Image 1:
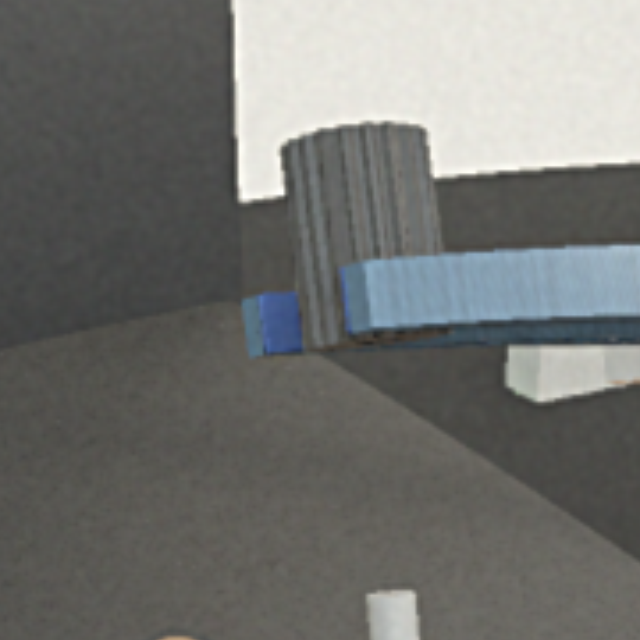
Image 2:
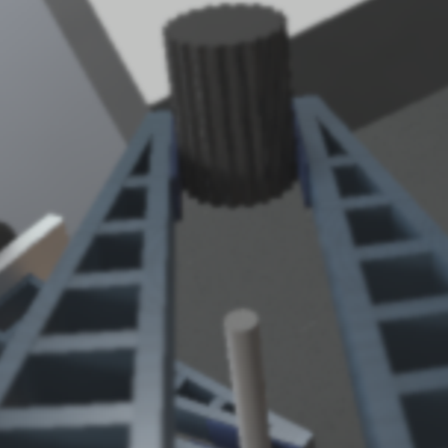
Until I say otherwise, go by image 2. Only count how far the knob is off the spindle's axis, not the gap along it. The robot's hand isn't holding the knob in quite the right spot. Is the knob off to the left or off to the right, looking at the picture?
It's off to the right.

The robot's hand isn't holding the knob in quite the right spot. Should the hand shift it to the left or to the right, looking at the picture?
It should shift it to the left.

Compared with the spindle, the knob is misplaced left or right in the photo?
Right

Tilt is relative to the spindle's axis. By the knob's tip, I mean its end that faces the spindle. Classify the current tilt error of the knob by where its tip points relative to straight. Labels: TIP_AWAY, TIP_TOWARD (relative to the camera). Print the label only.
TIP_TOWARD

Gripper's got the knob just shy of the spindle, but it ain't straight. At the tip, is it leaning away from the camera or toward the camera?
Toward

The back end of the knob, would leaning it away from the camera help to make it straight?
No

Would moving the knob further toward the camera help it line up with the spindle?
No

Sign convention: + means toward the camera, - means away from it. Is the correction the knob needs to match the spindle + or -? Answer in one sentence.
The correction is -.

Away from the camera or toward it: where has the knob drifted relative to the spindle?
Toward it
